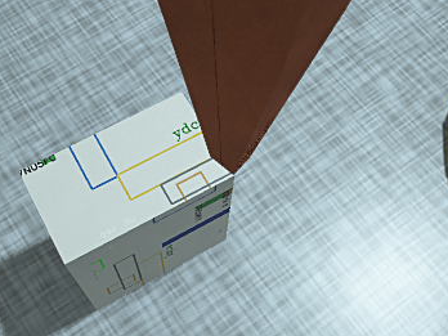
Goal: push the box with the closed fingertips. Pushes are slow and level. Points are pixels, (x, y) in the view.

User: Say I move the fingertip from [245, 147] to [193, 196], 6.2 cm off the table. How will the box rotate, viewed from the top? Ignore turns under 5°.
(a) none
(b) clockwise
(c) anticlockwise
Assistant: b
